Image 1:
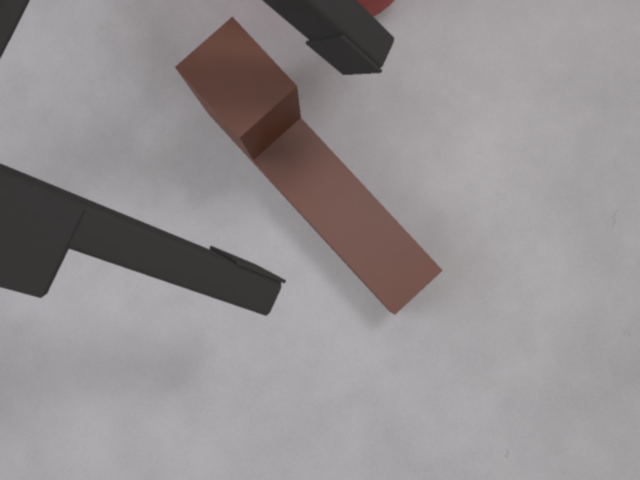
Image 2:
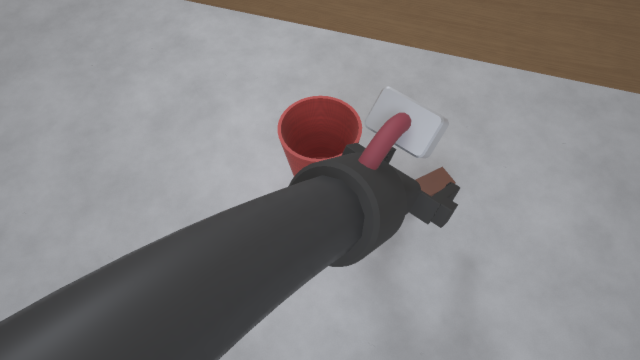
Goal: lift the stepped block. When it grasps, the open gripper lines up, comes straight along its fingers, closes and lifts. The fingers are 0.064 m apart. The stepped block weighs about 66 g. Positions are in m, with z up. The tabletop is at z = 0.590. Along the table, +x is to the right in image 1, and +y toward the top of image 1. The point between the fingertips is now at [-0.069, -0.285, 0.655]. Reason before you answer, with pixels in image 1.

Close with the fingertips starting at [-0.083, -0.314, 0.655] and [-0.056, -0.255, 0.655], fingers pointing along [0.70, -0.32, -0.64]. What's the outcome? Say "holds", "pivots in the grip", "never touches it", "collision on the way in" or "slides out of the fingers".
Open fingertips: [270, 271] and [361, 74]
Their height above the table: 0.065 m
Way in: clear.
Between the pads: nothing. They close 0.016 m to the side of it.
Answer: never touches it
